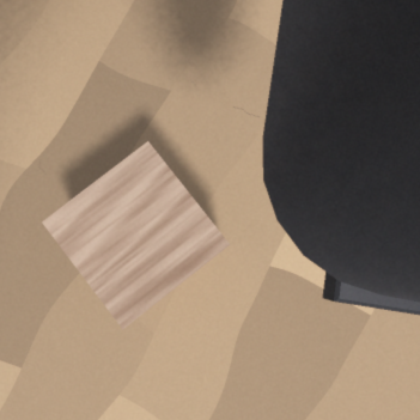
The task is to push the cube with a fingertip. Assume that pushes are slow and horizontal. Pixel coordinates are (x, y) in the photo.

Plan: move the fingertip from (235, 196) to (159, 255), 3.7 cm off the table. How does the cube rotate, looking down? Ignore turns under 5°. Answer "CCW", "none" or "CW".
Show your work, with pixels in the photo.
In the photo, it goes mostly left.
The center of mass is at (144, 237).
The push's line passes below the center of mass.
Pushing left, below the center of mass, turns it clockwise.
Answer: CW
